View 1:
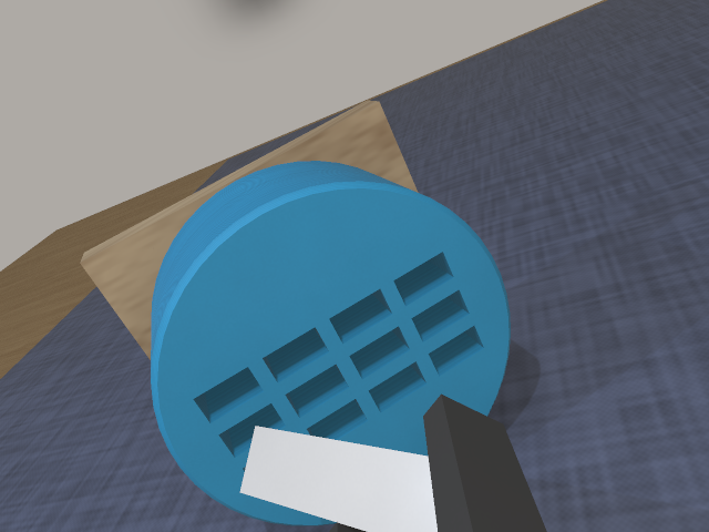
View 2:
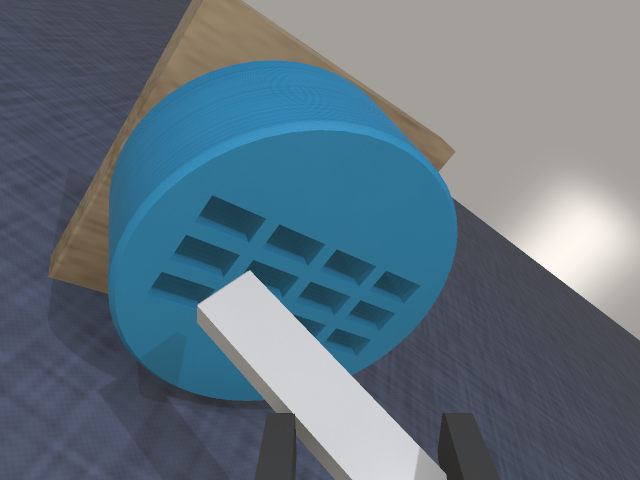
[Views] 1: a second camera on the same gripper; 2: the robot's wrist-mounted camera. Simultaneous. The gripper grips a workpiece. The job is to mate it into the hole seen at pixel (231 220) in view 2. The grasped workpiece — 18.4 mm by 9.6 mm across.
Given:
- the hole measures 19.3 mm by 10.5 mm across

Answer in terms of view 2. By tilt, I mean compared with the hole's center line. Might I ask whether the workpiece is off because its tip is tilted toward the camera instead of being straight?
Yes
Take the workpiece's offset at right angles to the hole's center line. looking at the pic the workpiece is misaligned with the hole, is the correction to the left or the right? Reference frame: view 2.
to the right
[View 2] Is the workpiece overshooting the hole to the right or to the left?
left
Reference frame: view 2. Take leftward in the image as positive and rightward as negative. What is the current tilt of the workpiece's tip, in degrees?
26°
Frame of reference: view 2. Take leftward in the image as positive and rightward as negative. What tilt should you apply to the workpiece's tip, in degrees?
-26°
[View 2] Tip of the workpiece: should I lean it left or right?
Right.
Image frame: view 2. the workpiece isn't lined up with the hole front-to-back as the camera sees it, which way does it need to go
forward, toward the camera
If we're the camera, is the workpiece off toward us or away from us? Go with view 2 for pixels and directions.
away from us
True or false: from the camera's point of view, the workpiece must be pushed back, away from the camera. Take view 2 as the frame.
False
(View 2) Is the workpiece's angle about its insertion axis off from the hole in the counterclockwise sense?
Yes.
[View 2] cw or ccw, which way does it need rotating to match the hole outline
cw
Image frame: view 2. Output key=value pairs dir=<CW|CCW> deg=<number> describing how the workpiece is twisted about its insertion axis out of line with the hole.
dir=CCW deg=35
